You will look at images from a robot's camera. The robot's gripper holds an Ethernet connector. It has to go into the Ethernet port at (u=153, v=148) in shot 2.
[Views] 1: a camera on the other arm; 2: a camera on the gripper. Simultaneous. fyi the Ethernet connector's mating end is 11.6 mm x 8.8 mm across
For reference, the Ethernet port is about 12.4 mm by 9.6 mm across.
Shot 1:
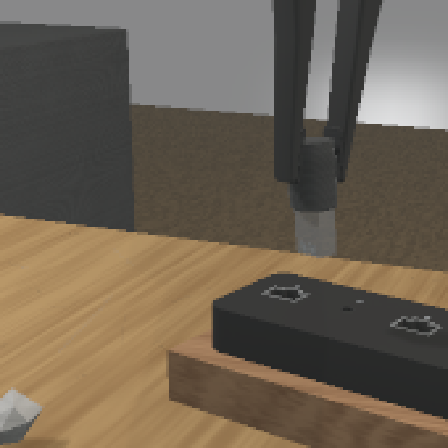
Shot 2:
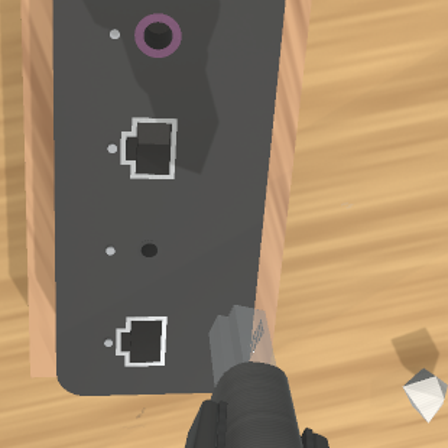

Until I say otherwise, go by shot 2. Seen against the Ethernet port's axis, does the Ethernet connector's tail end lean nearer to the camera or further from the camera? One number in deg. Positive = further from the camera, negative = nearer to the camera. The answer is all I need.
+5.1
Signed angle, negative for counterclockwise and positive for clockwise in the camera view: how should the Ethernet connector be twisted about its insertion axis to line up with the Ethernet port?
-17.0°
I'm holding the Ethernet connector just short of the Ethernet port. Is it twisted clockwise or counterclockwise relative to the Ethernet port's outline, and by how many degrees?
Clockwise, 17.0 degrees.
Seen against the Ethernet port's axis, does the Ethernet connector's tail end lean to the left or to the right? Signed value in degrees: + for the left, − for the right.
-1.3
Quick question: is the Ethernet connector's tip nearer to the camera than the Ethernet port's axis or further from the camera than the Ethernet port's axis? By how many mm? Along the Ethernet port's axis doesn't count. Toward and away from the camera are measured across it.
29.5 mm further
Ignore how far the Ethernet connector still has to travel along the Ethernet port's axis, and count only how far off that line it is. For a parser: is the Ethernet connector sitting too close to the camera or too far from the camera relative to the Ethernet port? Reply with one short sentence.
It is too far from the camera.
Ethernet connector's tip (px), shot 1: (316, 253)
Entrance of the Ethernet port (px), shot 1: (415, 326)
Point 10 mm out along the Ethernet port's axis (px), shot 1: (417, 297)
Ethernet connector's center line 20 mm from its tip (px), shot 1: (313, 191)
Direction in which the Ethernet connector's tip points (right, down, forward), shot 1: [0.07, 0.93, 0.36]
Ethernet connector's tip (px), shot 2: (238, 328)
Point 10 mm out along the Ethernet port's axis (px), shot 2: (152, 171)
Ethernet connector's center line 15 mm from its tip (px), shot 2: (248, 390)
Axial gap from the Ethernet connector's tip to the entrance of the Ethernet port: 24.1 mm
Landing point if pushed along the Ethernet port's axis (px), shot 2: (228, 257)
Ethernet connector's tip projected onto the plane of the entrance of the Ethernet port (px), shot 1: (314, 324)
